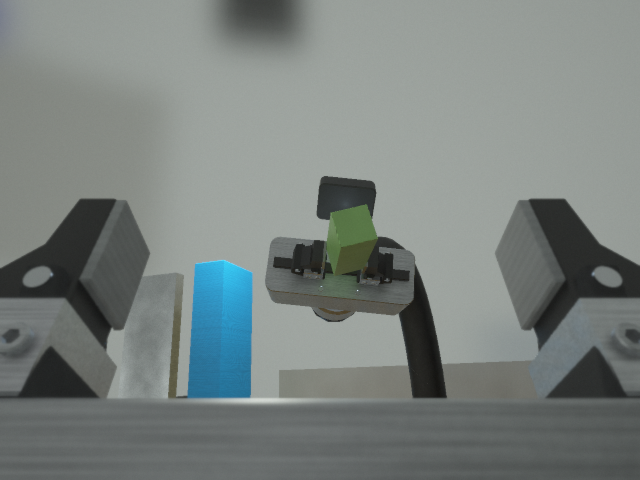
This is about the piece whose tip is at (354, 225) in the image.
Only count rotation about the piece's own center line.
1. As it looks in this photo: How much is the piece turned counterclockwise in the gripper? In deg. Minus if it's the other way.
+21
